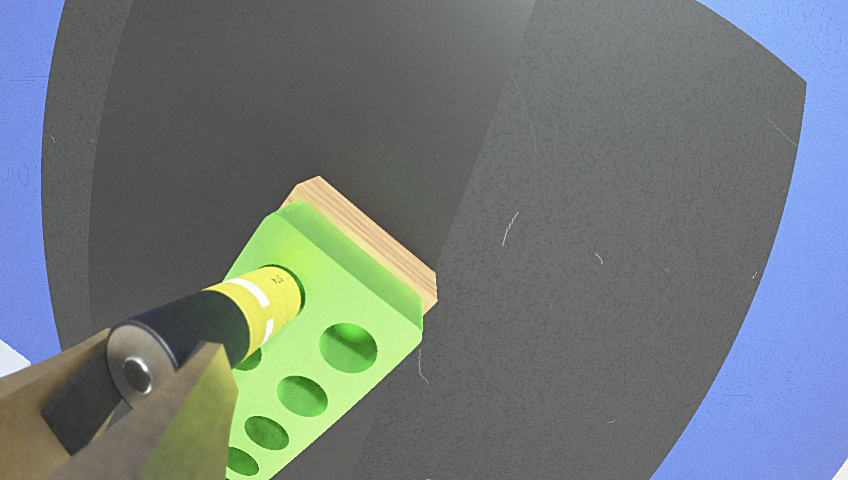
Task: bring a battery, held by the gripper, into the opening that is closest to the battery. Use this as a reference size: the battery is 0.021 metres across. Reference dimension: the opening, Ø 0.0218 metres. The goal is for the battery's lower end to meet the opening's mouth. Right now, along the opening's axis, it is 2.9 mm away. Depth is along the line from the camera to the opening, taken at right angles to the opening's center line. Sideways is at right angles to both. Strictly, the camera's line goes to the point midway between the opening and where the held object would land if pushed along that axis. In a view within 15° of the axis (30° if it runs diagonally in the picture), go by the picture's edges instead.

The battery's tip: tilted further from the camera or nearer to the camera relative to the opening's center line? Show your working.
If it were straight, the battery would be seen about 33° from end-on
It's seen about 26° from end-on
Its rear end leans 33 - 26 = 7° nearer to the camera, so its tip points further from the camera
Answer: further
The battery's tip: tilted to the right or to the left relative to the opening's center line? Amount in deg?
right, 8°
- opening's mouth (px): (276, 293)
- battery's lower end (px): (272, 296)
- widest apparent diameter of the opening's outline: 61 px
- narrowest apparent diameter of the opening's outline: 51 px
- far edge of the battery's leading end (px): (255, 315)
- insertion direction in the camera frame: [0.00, -0.26, 0.96]
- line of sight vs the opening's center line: 32°
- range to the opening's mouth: 13.9 cm
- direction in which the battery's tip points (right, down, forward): [0.01, -0.07, 1.00]
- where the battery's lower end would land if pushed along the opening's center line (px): (275, 293)
